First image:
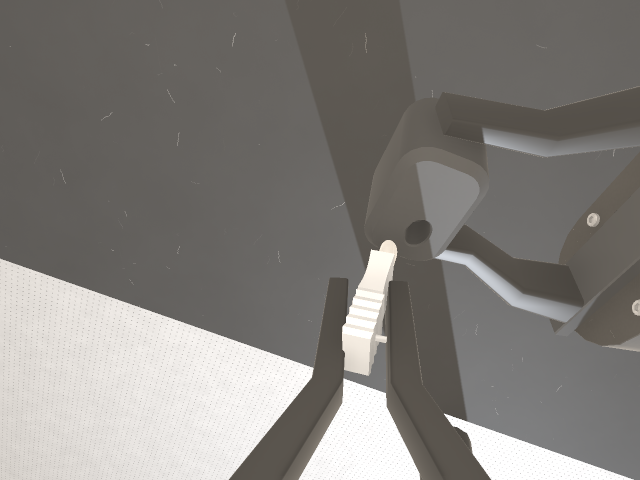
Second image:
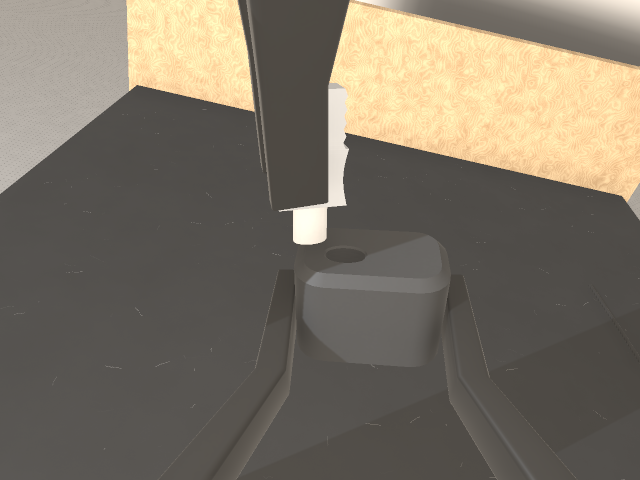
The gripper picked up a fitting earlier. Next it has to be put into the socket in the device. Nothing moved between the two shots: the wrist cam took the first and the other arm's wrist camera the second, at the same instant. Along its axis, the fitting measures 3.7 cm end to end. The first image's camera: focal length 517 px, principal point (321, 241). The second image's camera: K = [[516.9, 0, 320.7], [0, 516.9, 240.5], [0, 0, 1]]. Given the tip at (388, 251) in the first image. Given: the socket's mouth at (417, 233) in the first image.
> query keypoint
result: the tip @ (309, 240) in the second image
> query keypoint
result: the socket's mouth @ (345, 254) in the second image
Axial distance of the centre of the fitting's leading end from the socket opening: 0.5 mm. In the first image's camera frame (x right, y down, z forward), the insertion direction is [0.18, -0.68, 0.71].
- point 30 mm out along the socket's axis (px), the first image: (411, 321)
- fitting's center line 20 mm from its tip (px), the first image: (372, 301)
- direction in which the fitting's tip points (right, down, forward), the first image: [0.30, -0.62, 0.72]
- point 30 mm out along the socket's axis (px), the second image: (348, 137)
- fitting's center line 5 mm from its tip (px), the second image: (309, 221)
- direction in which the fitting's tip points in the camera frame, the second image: [-0.02, 0.89, 0.46]
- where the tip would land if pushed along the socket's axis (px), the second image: (309, 241)
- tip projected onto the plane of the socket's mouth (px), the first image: (388, 249)

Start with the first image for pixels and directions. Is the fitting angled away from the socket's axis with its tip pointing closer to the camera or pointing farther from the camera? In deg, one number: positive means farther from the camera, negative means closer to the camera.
3

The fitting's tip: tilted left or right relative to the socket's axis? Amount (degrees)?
7° right

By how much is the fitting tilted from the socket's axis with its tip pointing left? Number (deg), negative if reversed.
-7

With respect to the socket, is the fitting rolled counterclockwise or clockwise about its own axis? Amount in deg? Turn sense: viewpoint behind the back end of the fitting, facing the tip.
20° counterclockwise

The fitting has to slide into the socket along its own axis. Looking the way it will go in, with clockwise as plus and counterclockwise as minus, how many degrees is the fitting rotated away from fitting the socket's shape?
-20°

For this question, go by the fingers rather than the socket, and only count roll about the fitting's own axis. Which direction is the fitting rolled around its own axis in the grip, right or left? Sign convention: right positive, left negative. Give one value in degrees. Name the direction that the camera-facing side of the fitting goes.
-2

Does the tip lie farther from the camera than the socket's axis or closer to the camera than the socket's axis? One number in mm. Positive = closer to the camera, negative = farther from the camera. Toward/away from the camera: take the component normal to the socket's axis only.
-7.1

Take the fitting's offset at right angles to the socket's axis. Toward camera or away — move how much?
7.1 mm toward the camera.

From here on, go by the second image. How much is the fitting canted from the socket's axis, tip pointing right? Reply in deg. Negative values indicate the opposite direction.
-1

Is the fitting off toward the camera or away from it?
away

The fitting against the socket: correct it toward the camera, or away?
toward the camera
